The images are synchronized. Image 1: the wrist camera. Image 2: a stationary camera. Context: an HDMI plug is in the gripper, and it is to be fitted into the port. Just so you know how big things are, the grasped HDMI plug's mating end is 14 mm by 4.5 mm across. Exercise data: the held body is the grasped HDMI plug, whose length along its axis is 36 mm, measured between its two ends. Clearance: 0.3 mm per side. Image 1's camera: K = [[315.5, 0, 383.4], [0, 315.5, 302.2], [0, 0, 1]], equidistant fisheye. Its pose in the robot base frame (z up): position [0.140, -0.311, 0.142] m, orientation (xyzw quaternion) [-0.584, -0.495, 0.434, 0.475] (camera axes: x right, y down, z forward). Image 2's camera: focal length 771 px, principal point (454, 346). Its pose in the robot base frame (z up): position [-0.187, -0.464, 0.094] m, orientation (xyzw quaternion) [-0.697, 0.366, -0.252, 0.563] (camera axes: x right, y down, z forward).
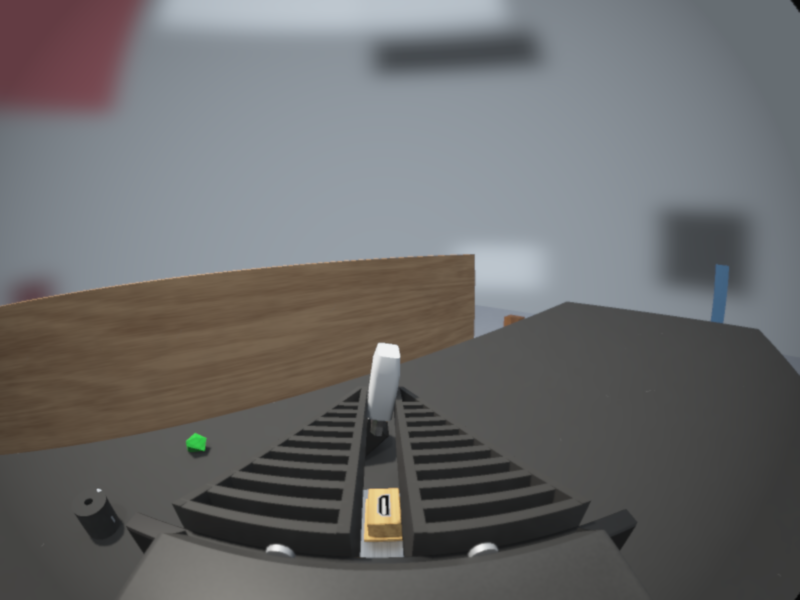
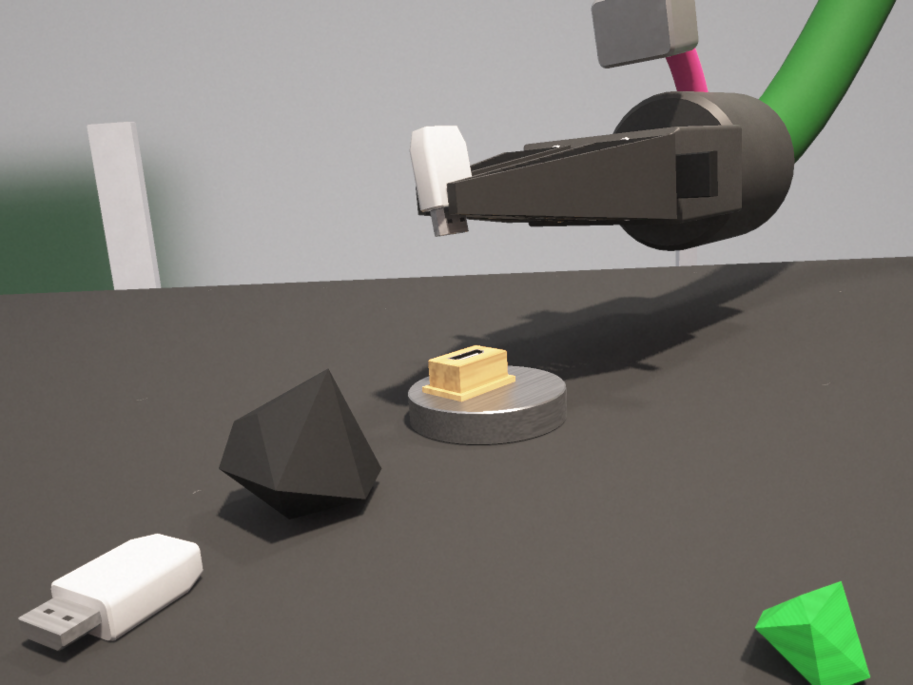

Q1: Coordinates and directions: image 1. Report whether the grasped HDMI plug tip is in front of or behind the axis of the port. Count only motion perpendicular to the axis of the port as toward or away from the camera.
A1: Behind
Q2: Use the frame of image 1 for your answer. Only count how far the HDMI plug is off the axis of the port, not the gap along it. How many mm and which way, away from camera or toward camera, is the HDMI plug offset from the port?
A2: 5 mm away from the camera.
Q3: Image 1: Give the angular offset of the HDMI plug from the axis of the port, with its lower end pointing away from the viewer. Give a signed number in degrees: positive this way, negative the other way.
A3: +1
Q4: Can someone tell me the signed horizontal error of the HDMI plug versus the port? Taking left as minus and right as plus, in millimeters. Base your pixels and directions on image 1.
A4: -2 mm
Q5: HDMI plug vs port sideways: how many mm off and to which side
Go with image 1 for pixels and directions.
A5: 2 mm, left
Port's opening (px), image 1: (383, 505)
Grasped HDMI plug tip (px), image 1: (376, 426)
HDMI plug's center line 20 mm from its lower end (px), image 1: (382, 385)
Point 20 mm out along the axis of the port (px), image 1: (382, 476)
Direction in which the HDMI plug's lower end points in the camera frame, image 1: [-0.15, 0.97, 0.18]
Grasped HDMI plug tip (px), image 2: (453, 233)
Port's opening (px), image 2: (467, 354)
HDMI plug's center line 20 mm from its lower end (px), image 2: (443, 175)
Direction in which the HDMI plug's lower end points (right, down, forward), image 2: [0.18, 0.98, 0.11]
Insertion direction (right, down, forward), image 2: [0.06, 0.97, 0.24]
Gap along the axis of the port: 44 mm
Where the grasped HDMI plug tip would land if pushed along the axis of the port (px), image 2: (461, 358)
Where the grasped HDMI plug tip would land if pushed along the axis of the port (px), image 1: (380, 498)
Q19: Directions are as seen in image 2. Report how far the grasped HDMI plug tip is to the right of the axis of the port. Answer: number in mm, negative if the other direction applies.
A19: -2
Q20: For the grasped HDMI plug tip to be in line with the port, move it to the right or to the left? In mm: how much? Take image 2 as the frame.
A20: 2 mm right
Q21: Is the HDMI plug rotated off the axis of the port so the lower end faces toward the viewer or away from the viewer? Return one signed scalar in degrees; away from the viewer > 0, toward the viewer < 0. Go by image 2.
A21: -8
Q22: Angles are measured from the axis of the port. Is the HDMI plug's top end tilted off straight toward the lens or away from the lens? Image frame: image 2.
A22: Away from the lens, 8 degrees.
